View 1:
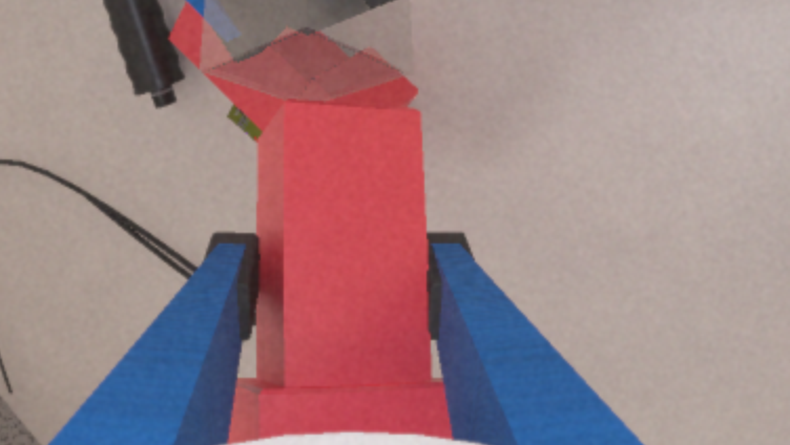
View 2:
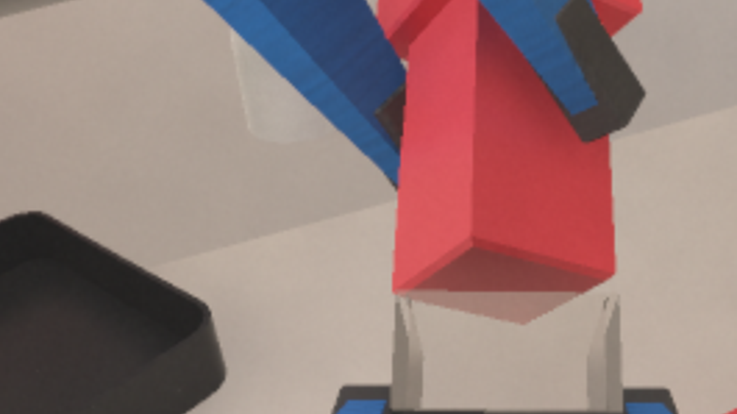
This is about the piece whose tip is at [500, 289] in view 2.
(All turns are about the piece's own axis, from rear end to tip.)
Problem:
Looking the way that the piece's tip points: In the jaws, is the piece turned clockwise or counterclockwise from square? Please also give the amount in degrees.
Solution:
Clockwise, 16°
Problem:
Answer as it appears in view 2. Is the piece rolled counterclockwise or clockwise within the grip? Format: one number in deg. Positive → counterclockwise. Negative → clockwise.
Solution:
16
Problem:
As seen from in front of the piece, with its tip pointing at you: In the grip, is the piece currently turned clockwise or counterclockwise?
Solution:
Counterclockwise
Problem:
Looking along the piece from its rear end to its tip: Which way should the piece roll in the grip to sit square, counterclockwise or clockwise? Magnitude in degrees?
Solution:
Counterclockwise, 16°
